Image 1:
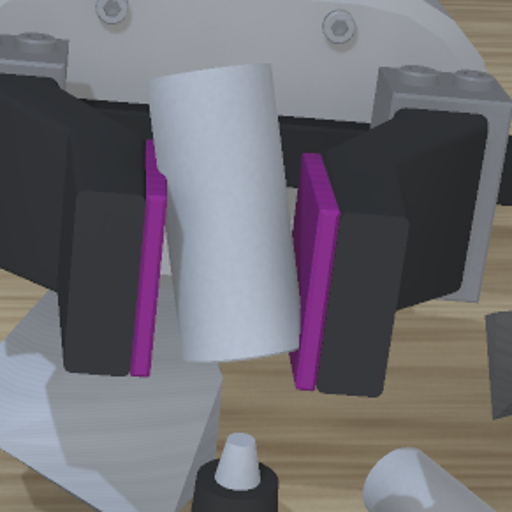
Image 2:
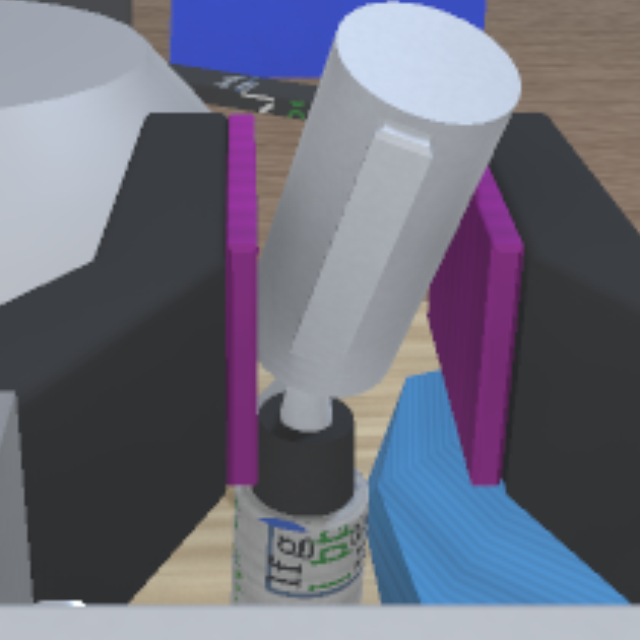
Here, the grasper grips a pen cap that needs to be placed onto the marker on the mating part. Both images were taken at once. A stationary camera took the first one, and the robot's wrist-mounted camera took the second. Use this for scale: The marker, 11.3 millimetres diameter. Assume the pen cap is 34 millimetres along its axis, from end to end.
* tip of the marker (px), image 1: [241, 439]
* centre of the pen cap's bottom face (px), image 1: [244, 353]
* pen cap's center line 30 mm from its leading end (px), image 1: [213, 108]
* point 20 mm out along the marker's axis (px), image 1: [255, 291]
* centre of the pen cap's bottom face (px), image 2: [317, 333]
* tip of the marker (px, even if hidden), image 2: [308, 369]
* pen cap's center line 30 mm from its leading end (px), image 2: [412, 100]
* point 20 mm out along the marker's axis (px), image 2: [319, 191]
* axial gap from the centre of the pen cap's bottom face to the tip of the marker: 8.1 mm
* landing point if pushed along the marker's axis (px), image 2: [313, 407]
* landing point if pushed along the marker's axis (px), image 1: [238, 411]
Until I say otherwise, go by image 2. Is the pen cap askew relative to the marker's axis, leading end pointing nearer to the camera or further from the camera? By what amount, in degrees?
further, 21°
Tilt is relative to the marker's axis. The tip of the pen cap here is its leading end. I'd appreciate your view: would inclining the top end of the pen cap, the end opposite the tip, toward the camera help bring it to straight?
No
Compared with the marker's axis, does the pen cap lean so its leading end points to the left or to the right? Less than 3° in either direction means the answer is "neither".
left
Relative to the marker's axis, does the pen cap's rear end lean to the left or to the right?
right
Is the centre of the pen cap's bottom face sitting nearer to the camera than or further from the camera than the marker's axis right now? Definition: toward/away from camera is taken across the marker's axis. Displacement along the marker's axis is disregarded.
nearer
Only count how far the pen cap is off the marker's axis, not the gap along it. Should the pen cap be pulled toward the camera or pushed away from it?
pushed
